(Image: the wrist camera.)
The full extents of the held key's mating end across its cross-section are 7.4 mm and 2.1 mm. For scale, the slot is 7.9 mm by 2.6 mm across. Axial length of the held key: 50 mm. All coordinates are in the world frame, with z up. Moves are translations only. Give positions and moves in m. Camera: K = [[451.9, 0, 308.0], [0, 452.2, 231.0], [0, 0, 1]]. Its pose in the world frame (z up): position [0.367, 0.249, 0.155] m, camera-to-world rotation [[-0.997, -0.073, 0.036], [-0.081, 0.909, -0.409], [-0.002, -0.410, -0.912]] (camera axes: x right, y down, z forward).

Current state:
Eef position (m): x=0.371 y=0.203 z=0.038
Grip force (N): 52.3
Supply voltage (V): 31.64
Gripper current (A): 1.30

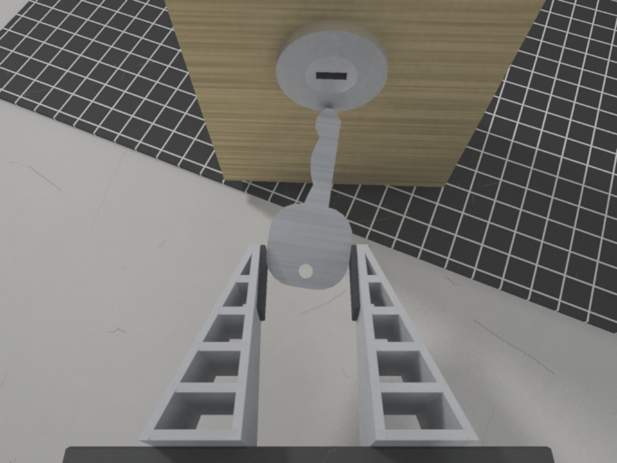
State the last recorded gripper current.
1.30 A
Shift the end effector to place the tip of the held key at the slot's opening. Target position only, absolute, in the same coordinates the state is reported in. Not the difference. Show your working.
Now at x=0.371 y=0.203 z=0.038
Move by x=0.000 y=-0.001 z=0.012
x: 0.371 + 0.000 = 0.371
y: 0.203 - 0.001 = 0.202
z: 0.038 + 0.012 = 0.050
So: x=0.371 y=0.202 z=0.050
